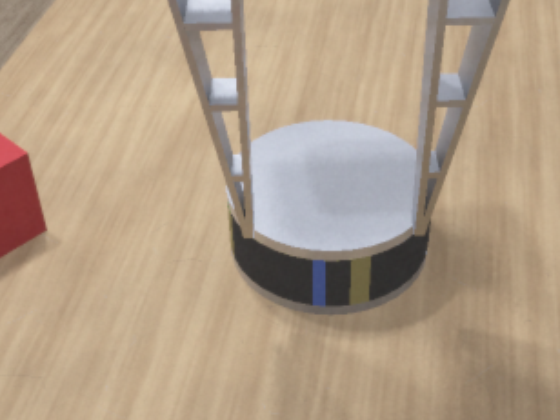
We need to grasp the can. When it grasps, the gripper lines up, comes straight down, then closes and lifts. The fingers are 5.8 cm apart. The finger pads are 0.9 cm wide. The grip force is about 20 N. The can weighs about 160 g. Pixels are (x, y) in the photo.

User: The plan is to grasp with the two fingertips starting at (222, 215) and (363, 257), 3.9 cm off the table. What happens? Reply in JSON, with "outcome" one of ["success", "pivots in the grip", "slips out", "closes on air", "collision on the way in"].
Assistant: {"outcome": "closes on air"}
